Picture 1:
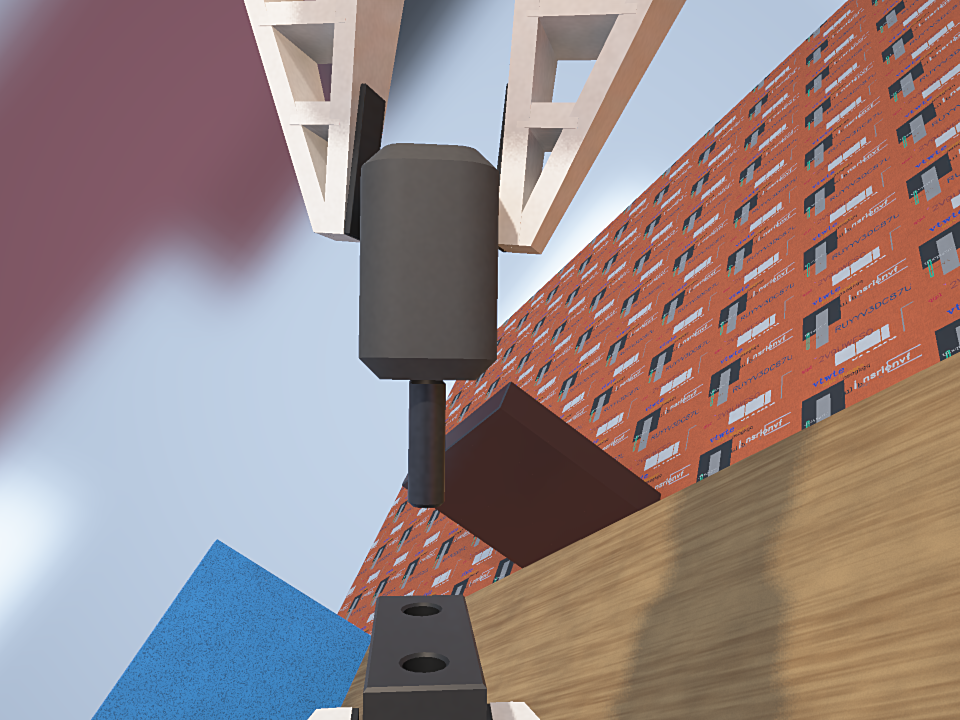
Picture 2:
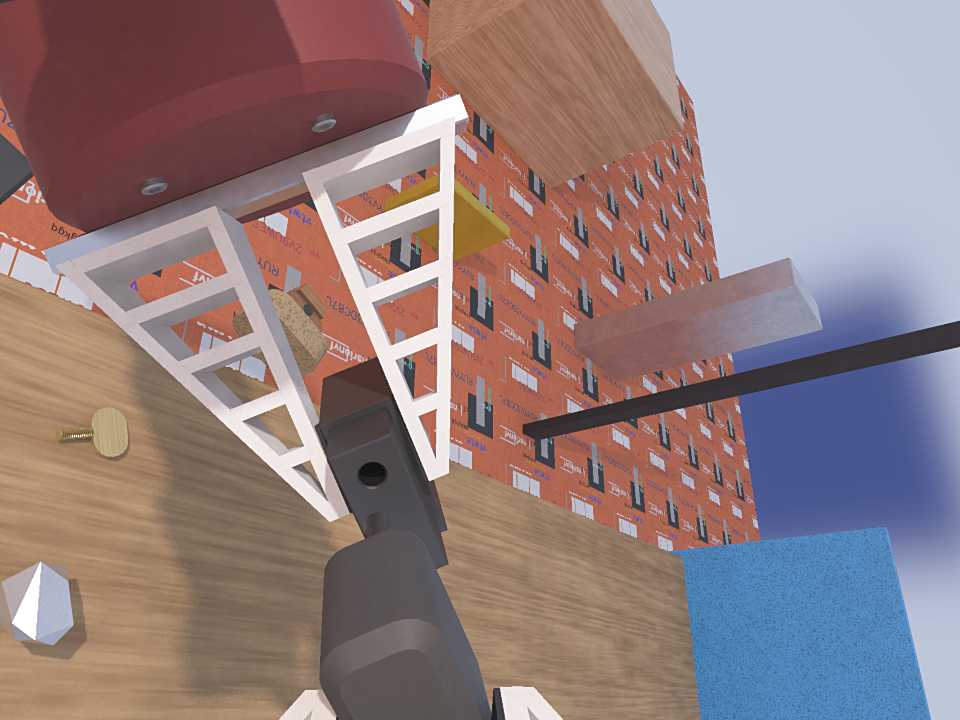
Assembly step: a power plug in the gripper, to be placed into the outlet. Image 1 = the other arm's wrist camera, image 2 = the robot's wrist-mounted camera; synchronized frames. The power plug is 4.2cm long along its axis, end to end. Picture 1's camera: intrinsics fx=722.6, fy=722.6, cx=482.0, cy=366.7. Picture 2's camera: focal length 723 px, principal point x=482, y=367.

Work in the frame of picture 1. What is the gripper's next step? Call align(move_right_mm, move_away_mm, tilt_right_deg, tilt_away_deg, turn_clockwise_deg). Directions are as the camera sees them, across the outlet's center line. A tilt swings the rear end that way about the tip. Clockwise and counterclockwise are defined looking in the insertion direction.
align(0.0, -0.2, 0, 0, 0)
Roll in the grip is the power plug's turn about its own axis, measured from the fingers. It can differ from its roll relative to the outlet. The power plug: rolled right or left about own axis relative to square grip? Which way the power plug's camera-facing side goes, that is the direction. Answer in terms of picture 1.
right
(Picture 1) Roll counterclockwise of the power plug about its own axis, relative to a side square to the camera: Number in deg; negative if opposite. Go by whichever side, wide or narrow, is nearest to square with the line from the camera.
1
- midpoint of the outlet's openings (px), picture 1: x=422, y=633
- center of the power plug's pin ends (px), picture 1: x=424, y=492
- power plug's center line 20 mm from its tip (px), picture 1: x=426, y=340
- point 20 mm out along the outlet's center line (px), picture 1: x=424, y=481
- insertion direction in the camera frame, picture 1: [-0.01, 1.00, 0.00]
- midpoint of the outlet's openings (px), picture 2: x=390, y=514
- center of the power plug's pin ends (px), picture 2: x=397, y=565
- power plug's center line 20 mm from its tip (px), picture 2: x=406, y=636
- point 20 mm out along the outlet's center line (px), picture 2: x=397, y=568
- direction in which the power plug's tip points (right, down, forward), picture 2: [-0.18, -0.29, 0.94]
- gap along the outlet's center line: 18.5 mm
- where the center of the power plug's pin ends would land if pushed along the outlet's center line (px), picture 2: x=390, y=515
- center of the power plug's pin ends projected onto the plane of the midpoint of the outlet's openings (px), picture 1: x=422, y=632
